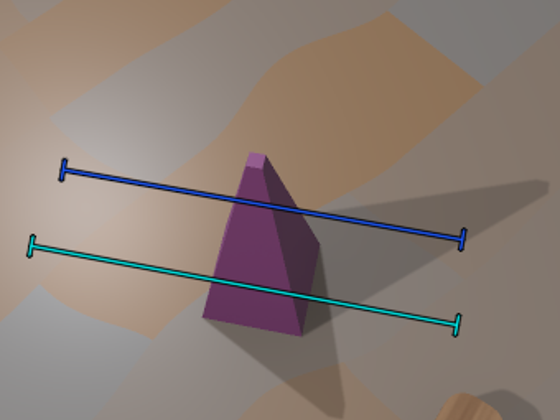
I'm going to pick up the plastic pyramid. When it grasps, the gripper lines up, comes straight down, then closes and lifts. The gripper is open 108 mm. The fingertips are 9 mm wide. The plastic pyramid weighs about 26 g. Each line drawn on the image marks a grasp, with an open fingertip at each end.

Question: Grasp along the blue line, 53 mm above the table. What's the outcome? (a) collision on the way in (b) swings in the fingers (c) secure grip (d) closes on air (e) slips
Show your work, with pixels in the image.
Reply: Open fingertips: [63, 169] and [462, 239]
Way in: clear.
The fingers overlap it by 24 mm from their tips.
Width at the pads: 12 mm
Once gripped, the pads press on it about 10° from head-on.
Weight: about 26 g
Center of mass: [260, 252], 0 mm horizontally from the middle of where it's gripped
The pads can hold that.
Answer: c
